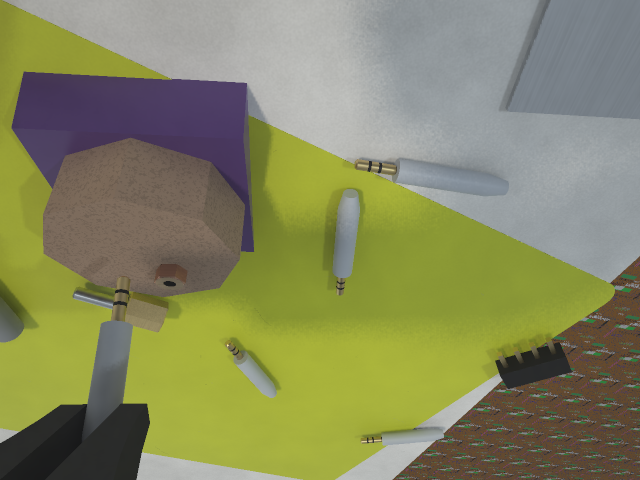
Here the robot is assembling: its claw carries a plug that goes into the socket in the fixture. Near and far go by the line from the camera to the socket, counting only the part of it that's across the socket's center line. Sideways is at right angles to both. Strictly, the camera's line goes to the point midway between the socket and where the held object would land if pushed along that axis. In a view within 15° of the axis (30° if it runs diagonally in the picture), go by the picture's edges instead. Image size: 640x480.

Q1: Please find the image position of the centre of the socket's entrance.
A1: (169, 283)
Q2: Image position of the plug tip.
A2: (124, 277)
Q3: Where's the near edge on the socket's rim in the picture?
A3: (170, 281)
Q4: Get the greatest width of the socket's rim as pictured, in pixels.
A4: 13 px
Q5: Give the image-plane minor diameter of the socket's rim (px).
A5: 5 px
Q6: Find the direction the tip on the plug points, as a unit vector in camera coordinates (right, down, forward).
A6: [-0.07, -0.87, 0.48]
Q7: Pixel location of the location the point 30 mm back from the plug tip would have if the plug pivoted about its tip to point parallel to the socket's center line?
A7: (97, 386)
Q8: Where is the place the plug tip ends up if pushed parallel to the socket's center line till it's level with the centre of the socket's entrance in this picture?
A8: (129, 255)
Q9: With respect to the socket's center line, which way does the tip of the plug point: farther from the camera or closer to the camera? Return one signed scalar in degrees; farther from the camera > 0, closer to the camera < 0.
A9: -1
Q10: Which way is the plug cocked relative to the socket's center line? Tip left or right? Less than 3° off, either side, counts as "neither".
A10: Left
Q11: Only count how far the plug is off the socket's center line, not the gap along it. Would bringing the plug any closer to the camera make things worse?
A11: Yes
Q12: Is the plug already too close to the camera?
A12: Yes
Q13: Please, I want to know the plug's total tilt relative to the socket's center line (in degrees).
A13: 4°
